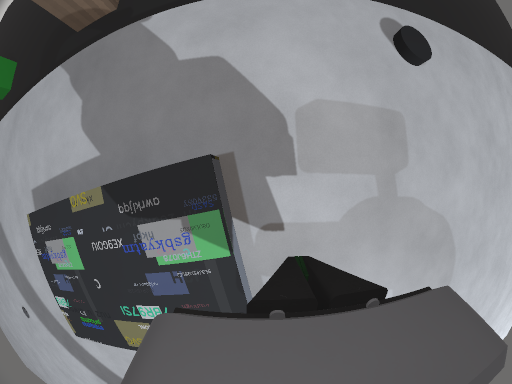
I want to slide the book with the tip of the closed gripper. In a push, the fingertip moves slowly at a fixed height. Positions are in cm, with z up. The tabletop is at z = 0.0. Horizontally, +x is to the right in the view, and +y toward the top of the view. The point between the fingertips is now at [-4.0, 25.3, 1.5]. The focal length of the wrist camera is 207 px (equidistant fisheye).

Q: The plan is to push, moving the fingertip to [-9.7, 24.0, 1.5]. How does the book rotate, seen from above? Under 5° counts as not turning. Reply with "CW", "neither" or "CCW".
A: neither
